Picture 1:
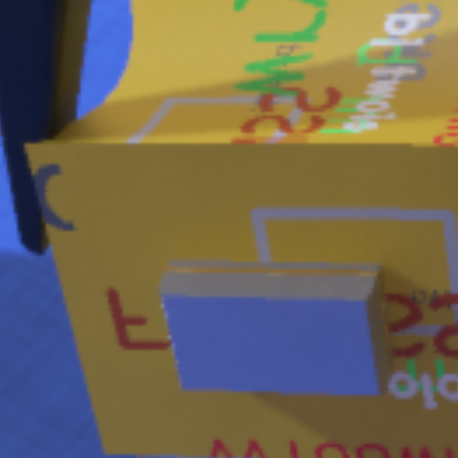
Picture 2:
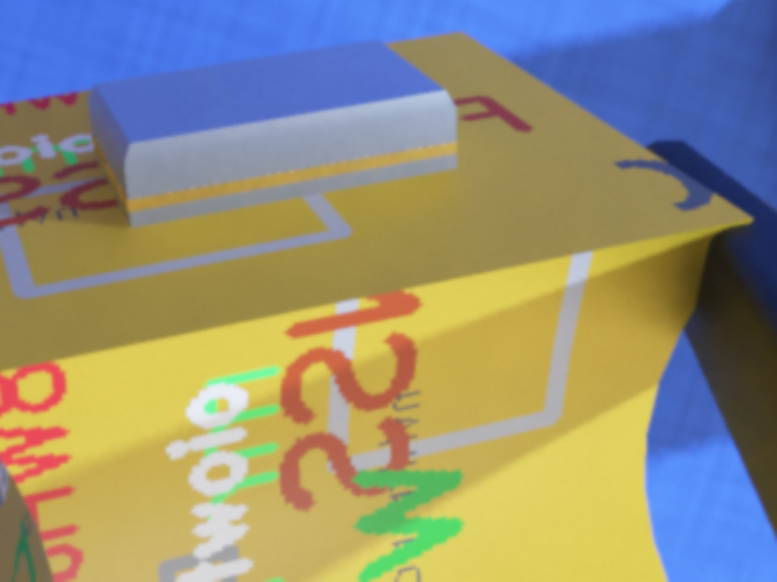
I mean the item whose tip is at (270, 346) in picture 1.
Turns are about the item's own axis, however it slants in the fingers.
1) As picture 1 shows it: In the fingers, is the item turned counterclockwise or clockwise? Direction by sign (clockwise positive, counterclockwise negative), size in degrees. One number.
-17
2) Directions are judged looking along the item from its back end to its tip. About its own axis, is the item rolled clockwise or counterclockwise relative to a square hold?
clockwise
